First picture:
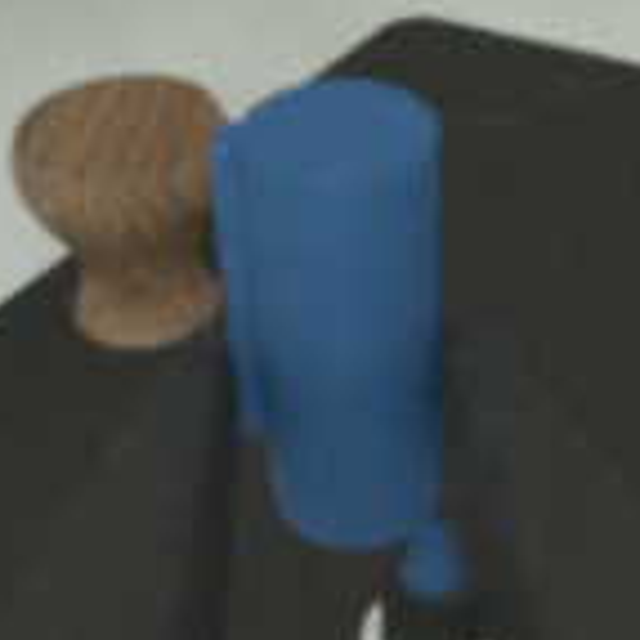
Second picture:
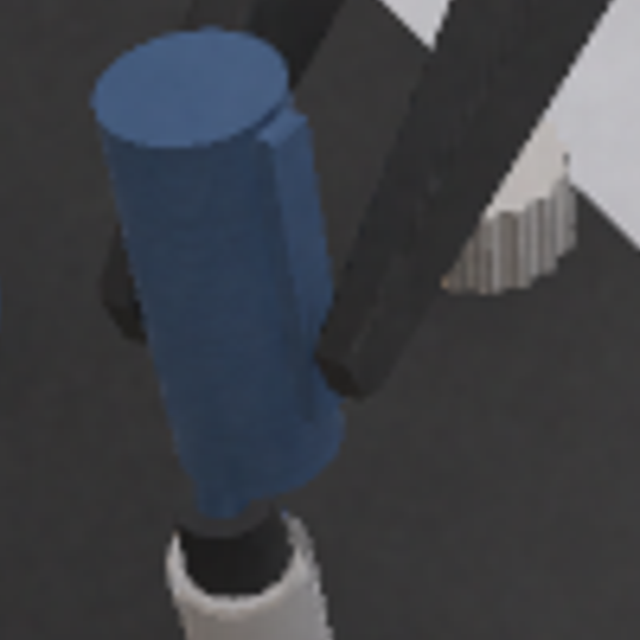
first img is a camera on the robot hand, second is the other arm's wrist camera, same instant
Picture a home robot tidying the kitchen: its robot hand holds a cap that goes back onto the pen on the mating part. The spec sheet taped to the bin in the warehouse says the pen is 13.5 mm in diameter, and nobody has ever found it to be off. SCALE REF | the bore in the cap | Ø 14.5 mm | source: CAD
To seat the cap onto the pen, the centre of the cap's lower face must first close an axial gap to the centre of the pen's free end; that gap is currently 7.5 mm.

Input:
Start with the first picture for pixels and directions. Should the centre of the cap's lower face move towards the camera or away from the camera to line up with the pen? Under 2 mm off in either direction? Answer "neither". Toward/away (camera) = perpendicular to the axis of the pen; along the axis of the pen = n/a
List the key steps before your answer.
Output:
The first picture: lower end at (356, 488), pen at (429, 534)
The second picture: lower end at (259, 437), pen at (212, 455)
Let g be the gap along the axis, d the offset away from the first picture's camera, and s the offset to the right in the first picture
s ≈ -7.8 mm
In the first picture it looks 5.5 mm out along the axis: 0.67 g + 0.74 d + 0.03 s = 5.5
In the second picture it looks 0.8 mm out along the axis: 0.67 g - 0.58 d + 0.47 s = 0.8
Solving: g = 7.5 mm, d = 1.0 mm
=> neither

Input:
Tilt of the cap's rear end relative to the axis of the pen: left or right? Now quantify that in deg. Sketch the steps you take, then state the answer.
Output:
Lower end at (356, 488)
30 mm back along its center line: (344, 277)
If it were straight, that would be at (337, 271)
The difference has a component of 6.4 px right
At about 10.33 px/mm, that's 6.4 / 10.33 = 0.6 mm
Its rear end leans asin(0.6 / 30) = 1° that way, so its lower end points left
=> right, 1 degree

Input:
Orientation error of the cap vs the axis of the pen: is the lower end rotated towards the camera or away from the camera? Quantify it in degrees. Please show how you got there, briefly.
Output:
If it were straight, the cap would be seen about 45° from end-on
It's seen about 43° from end-on
Its rear end leans 45 - 43 = 2° towards the camera, so its lower end points away from the camera
=> away, 2 degrees
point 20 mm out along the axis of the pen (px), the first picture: (423, 406)
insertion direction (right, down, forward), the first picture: [0.02, 0.89, 0.45]
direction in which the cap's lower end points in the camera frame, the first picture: [0.00, 0.88, 0.48]
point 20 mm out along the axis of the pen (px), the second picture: (182, 332)
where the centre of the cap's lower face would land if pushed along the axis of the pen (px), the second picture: (269, 481)
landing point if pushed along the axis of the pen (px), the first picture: (361, 532)
